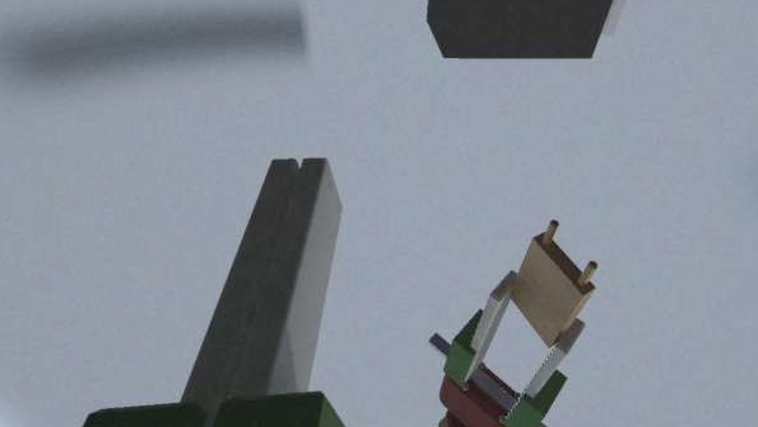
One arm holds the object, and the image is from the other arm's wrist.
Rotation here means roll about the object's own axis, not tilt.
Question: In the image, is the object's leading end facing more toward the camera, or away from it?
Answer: Toward
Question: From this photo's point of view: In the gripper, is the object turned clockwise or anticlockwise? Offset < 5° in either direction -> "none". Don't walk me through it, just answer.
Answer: Clockwise
